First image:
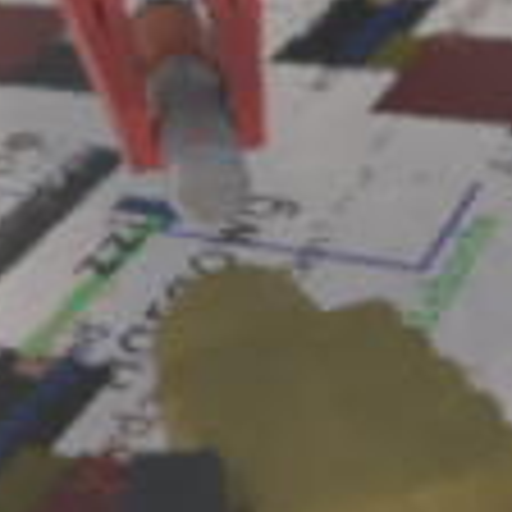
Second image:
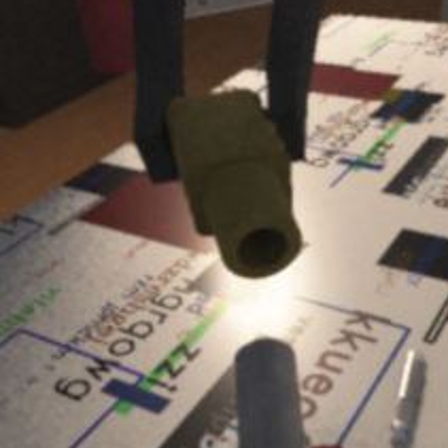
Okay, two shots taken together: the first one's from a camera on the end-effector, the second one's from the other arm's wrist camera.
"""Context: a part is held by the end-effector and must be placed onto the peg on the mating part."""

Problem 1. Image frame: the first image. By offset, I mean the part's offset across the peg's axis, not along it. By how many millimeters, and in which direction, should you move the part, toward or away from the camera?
7.7 mm toward the camera

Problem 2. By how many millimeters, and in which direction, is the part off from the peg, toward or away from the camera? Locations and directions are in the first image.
7.7 mm away from the camera

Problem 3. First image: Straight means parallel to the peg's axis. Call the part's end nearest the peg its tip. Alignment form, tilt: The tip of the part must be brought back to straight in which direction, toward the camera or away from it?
The tip must be brought back 4° away from the camera.

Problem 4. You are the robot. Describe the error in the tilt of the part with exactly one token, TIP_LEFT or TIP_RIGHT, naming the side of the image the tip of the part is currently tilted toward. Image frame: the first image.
TIP_LEFT

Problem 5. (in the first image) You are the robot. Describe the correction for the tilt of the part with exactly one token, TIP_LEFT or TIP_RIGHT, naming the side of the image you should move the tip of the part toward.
TIP_RIGHT

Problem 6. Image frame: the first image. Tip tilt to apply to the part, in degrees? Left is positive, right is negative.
-11°
